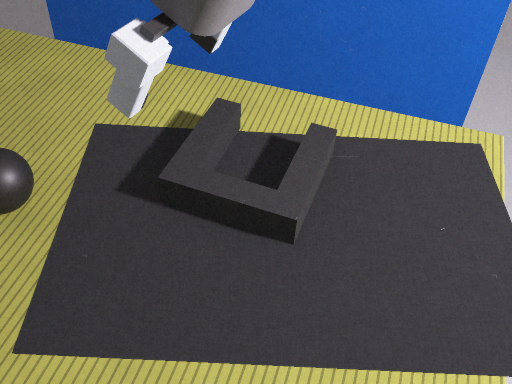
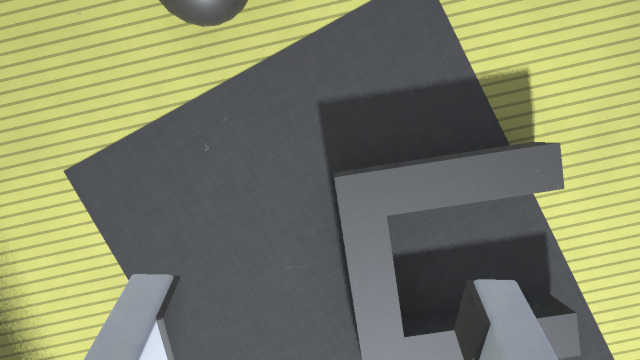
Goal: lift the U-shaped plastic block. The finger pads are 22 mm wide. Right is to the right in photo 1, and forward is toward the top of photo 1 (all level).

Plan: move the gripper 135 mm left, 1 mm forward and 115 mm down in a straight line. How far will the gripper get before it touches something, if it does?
All the way
